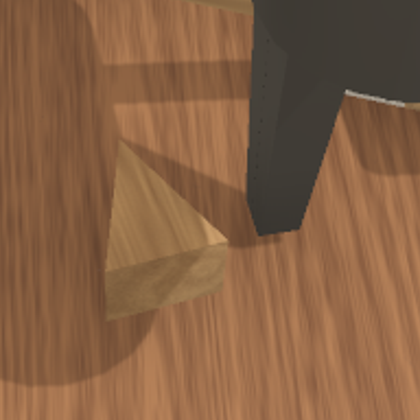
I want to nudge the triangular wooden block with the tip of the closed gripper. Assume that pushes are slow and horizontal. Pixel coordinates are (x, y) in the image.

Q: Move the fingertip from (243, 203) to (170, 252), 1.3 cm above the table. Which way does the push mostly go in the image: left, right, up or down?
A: left

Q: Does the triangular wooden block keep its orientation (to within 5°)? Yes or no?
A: No
